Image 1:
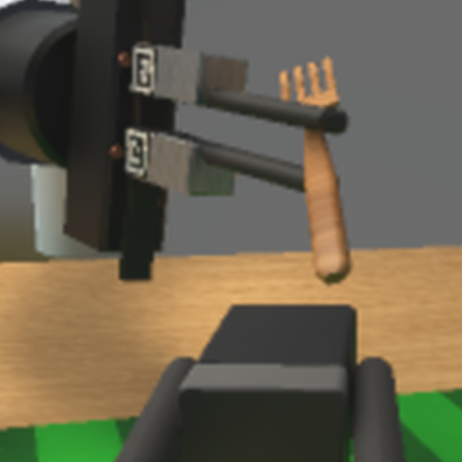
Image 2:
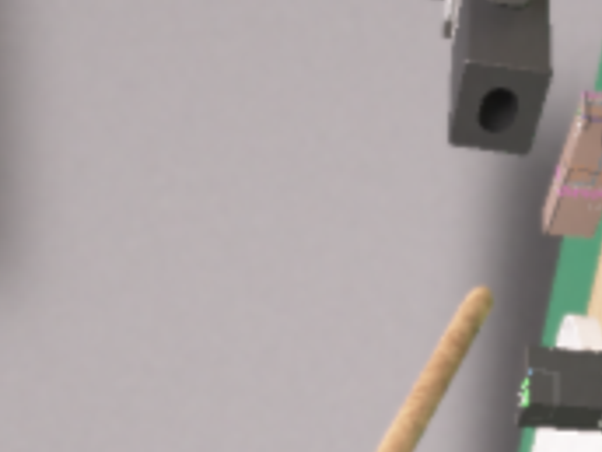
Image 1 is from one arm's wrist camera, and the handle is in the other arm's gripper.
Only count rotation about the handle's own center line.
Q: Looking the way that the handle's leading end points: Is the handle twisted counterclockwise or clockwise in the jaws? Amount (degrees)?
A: Clockwise, 27 deg
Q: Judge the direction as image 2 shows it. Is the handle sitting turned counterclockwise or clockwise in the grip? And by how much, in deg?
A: Clockwise, 27 deg
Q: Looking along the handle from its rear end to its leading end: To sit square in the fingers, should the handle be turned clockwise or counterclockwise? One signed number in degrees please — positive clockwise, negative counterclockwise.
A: -27
